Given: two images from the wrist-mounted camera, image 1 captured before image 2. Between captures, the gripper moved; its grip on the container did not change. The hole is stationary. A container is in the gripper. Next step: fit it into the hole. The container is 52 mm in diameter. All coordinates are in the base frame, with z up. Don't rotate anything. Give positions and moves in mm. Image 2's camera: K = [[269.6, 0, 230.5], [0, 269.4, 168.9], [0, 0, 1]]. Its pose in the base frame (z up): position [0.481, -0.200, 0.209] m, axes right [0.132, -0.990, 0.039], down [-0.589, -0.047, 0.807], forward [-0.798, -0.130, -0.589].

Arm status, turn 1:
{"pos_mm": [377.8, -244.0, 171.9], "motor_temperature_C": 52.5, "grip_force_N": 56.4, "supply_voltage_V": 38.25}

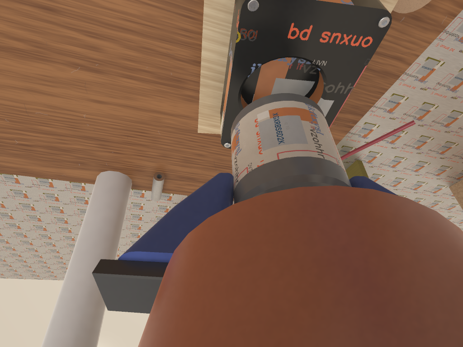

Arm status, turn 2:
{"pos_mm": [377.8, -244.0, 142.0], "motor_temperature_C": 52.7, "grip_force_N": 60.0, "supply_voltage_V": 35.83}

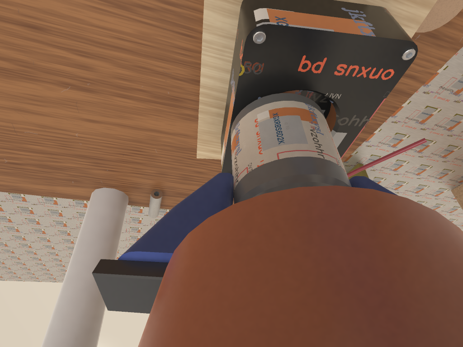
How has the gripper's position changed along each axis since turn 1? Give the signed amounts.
[0.0, 0.0, -29.9]

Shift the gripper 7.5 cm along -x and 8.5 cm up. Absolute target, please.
[302.8, -244.0, 227.0]

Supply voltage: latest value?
35.83 V
